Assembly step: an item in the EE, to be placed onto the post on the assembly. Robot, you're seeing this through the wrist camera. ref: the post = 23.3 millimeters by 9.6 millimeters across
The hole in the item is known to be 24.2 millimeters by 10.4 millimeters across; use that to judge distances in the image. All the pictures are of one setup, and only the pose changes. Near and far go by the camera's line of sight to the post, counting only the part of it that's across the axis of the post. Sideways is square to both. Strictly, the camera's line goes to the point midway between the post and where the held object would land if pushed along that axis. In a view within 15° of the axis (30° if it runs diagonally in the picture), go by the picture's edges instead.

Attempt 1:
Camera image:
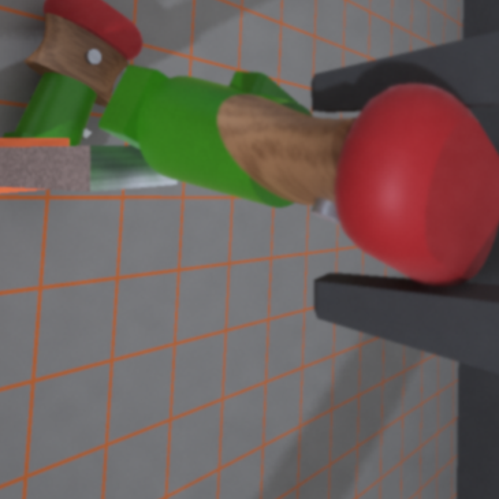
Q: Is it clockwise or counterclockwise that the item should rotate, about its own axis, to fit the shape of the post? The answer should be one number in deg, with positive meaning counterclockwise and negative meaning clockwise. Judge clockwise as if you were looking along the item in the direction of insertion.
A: 23
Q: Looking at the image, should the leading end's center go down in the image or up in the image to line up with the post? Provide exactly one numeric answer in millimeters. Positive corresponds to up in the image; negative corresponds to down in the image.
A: -10.0
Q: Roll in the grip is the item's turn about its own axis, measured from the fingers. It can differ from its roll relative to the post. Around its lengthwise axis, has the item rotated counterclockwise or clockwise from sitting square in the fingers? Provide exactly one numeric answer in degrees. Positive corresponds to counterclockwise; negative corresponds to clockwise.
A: -23
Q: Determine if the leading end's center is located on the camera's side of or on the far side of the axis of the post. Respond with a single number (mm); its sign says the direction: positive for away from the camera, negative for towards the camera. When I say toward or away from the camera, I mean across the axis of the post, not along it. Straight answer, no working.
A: 3.1
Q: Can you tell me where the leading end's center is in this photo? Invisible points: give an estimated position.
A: (159, 121)
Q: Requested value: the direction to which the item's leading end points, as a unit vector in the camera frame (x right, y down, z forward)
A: [-0.83, -0.18, 0.53]

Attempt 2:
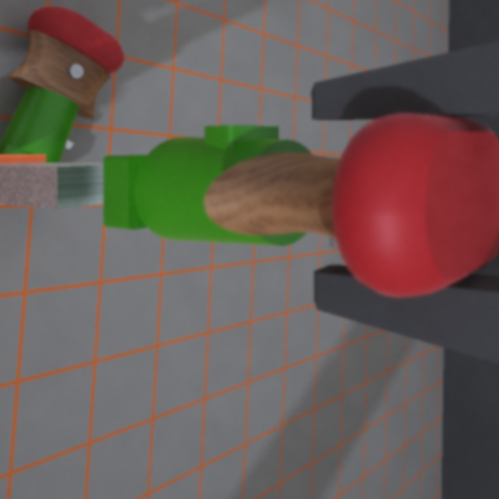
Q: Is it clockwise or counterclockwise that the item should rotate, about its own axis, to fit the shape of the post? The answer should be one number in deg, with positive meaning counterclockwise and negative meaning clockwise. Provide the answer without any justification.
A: 0
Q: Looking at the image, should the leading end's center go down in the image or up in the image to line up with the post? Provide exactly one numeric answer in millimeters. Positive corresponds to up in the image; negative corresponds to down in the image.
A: 0.0
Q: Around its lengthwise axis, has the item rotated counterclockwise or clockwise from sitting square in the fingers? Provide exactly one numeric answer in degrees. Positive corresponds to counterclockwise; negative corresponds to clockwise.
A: 0
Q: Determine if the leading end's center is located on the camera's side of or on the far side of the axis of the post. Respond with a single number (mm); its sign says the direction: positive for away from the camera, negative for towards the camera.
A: 0.0
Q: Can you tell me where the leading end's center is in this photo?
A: (157, 186)
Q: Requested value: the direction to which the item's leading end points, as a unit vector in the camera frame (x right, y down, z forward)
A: [-0.84, 0.02, 0.54]

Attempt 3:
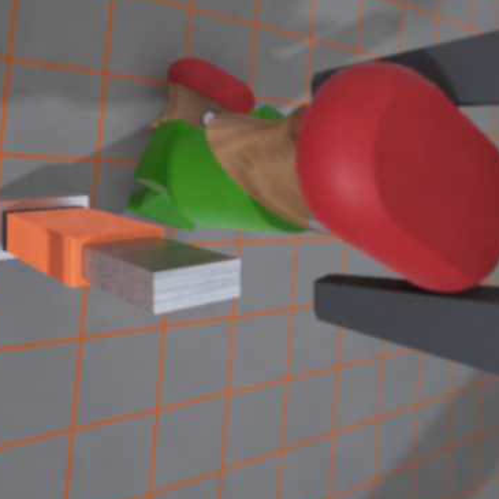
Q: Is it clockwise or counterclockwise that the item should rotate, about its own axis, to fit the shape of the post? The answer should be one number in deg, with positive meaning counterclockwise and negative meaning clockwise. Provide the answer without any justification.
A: 29
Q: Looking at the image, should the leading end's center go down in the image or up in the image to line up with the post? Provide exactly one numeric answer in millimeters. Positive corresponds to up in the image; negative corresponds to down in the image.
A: -24.7
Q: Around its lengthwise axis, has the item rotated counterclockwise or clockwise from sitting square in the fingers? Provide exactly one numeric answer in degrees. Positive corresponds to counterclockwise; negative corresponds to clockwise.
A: -29
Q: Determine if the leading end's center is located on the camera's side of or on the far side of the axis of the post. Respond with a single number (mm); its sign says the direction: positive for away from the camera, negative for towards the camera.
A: -9.9
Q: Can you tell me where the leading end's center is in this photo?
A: (195, 176)
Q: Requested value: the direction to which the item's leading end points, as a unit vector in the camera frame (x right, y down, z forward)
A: [-0.70, 0.04, 0.72]

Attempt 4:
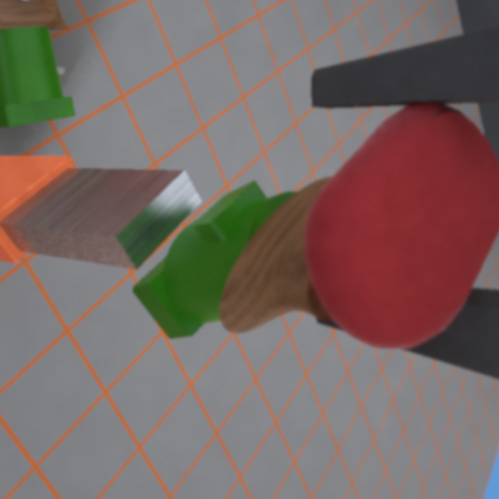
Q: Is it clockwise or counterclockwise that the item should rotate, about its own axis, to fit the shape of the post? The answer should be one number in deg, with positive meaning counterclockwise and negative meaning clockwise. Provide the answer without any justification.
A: 5
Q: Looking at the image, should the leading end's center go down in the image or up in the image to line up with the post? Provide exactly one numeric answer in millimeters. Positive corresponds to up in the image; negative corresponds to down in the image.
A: 11.4
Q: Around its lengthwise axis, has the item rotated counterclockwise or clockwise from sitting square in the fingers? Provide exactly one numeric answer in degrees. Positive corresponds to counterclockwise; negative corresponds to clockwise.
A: 31
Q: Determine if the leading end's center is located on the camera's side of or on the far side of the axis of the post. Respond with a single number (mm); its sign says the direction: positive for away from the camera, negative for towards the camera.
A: 9.9
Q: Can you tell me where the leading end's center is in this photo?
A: (194, 272)
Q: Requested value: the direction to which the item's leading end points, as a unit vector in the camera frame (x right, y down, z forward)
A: [-0.69, 0.30, 0.66]

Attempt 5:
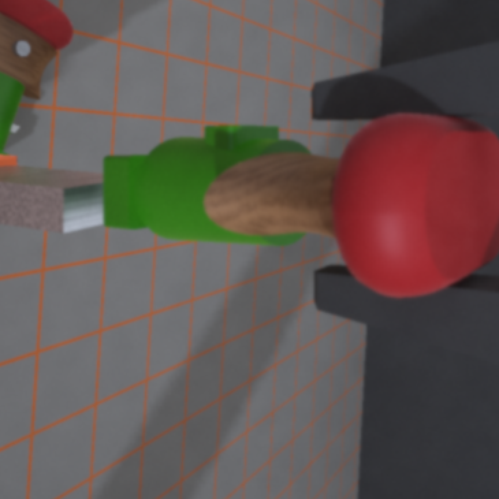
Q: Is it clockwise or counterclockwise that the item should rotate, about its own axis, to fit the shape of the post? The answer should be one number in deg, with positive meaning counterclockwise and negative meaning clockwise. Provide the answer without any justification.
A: 3
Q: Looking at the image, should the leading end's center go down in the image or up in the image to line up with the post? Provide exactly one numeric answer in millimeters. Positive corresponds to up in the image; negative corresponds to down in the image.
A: -4.8
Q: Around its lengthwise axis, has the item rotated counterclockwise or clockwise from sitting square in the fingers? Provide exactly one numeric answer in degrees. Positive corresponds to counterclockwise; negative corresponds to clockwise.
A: 0
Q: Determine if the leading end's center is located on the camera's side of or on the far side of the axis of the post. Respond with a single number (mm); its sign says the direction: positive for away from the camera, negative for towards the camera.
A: 2.2
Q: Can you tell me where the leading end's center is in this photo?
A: (157, 186)
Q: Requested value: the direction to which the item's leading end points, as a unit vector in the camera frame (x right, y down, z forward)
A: [-0.84, 0.02, 0.54]

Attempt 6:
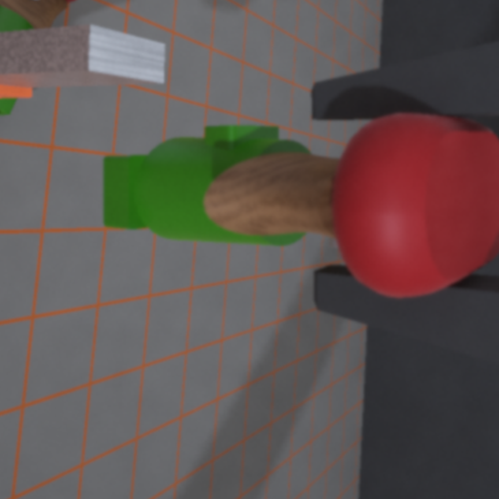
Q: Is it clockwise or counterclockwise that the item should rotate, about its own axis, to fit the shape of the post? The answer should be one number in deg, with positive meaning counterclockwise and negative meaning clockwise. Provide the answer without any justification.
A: -2
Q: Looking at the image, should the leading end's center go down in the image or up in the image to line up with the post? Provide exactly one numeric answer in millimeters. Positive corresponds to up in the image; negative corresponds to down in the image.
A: 29.5
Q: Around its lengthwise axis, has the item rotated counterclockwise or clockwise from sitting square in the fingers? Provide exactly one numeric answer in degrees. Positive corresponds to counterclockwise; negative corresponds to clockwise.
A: 0
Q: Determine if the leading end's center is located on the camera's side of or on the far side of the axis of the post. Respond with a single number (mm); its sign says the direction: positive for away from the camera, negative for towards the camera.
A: 2.7
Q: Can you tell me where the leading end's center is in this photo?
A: (157, 186)
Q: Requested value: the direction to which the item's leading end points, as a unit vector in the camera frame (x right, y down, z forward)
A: [-0.84, 0.02, 0.54]

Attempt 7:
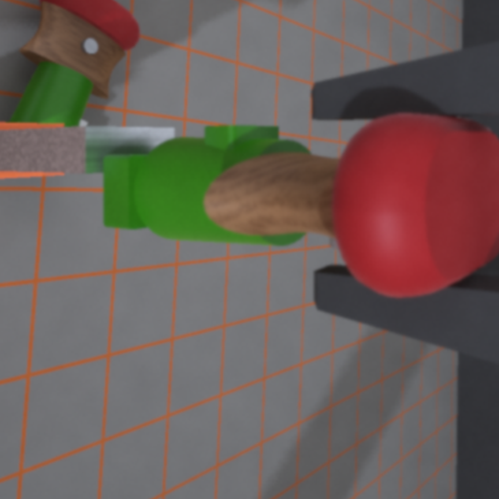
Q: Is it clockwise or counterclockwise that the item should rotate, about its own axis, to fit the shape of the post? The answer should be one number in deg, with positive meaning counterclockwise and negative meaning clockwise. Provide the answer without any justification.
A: 0
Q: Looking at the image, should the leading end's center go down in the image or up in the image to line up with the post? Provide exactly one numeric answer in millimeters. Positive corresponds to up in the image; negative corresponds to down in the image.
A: 8.3
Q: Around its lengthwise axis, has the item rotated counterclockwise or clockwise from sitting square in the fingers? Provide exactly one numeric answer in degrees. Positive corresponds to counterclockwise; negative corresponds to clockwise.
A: 0
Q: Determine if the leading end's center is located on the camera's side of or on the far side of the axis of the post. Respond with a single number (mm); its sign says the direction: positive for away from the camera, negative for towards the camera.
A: 6.6
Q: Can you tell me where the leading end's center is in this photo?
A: (157, 186)
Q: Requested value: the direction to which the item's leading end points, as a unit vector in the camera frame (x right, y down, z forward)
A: [-0.84, 0.02, 0.54]

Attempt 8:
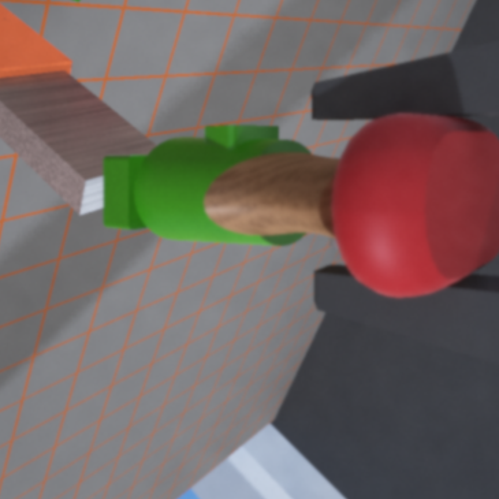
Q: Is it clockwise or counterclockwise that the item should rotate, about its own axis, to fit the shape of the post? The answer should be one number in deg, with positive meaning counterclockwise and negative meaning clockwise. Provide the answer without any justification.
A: 12
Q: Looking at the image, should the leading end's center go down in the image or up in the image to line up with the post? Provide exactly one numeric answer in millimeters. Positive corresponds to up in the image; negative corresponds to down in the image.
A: -4.0
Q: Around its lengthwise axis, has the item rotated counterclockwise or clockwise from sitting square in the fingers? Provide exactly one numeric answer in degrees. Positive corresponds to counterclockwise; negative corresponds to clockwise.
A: 0
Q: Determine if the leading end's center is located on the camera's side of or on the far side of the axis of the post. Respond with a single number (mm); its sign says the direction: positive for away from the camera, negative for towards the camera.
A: -3.9
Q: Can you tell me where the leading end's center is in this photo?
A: (157, 186)
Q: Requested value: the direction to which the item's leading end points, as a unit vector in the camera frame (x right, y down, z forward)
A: [-0.84, 0.02, 0.54]
